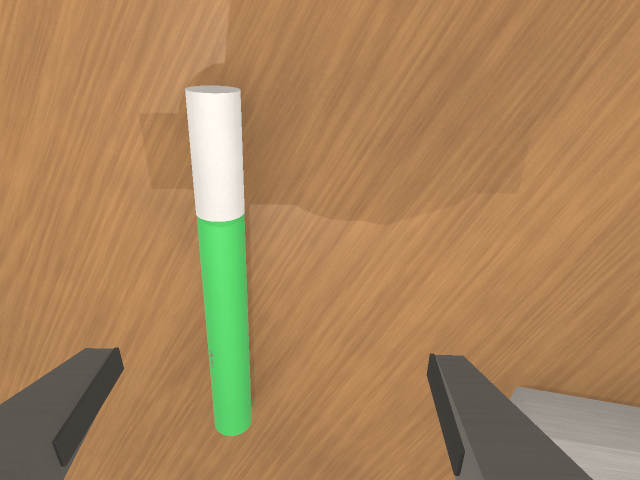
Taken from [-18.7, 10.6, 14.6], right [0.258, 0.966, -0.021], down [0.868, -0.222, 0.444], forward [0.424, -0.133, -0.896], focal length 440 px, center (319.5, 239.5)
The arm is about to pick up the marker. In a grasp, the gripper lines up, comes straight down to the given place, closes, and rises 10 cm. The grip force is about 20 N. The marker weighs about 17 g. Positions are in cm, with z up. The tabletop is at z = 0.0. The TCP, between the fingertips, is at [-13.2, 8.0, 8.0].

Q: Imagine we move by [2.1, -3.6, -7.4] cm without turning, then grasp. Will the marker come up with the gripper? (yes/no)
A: yes

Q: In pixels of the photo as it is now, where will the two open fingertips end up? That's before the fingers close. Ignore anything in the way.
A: [142, 283] and [301, 286]

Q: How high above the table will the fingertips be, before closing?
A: 0.6 cm

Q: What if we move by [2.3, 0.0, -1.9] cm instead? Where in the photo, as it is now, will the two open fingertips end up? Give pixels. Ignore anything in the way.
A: [192, 374] and [426, 379]

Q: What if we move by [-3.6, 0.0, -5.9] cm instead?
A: [154, 119] and [366, 122]
